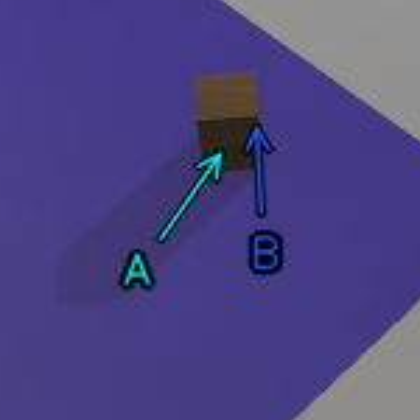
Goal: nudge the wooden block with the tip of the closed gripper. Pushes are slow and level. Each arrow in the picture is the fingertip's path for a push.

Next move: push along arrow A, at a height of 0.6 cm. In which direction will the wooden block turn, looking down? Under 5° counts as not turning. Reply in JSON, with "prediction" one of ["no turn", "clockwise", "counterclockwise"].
{"prediction": "clockwise"}
